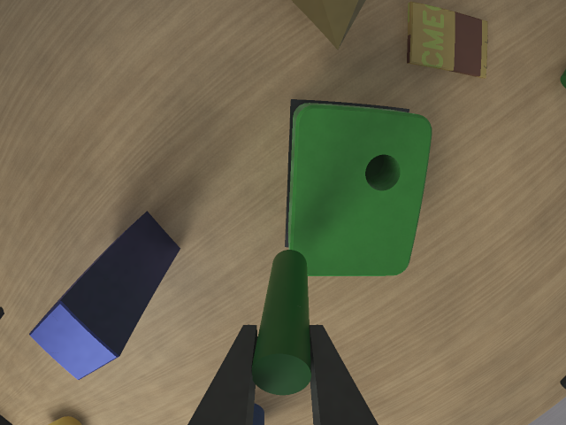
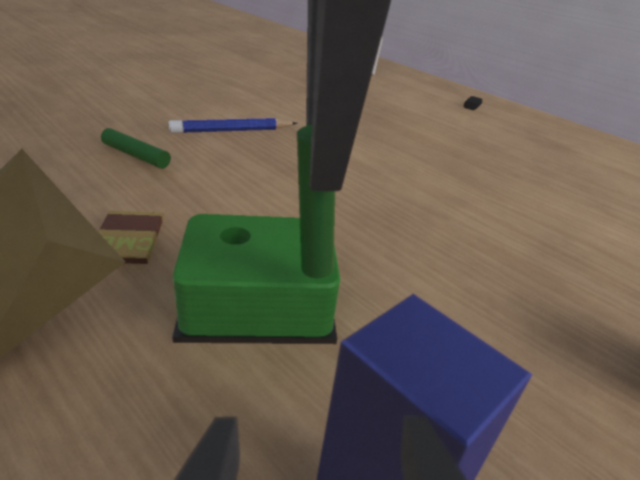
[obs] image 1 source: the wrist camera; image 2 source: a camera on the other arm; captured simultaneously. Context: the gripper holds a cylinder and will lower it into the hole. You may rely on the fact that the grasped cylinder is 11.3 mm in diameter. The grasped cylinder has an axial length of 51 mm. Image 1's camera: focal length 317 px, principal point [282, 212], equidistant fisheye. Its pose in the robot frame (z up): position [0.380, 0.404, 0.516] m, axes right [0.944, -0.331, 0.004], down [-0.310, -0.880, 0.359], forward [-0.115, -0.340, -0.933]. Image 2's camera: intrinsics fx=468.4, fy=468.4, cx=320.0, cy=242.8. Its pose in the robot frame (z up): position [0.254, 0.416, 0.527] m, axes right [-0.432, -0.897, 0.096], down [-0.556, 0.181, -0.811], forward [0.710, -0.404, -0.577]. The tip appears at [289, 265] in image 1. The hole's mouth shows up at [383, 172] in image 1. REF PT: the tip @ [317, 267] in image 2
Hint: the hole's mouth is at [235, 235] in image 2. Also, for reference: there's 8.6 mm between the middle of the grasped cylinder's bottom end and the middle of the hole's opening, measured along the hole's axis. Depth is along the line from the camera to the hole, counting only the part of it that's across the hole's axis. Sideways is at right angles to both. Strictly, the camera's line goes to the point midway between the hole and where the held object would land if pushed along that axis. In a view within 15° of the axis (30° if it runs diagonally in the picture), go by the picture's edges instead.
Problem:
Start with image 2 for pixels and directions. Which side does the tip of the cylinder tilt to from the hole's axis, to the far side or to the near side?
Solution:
Far side

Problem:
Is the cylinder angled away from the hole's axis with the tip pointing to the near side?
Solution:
No

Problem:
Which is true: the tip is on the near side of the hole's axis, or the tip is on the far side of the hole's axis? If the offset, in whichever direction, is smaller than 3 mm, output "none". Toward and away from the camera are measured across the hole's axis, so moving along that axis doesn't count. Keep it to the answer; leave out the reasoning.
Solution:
Near side

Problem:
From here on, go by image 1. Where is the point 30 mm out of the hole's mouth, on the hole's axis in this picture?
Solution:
[418, 203]

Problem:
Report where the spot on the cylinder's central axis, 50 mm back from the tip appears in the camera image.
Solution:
[281, 373]

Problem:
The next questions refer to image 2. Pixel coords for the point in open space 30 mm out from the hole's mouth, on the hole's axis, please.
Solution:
[234, 168]

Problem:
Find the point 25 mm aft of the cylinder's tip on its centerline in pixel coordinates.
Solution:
[317, 208]

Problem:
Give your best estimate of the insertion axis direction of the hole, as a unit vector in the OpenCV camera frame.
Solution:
[-0.10, 0.81, 0.58]

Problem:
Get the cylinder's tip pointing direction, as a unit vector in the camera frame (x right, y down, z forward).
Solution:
[0.00, 0.77, 0.63]

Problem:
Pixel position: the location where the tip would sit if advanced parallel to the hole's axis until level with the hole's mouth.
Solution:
[315, 286]

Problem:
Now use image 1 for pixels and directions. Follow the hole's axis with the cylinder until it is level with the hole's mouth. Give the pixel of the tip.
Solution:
[289, 253]
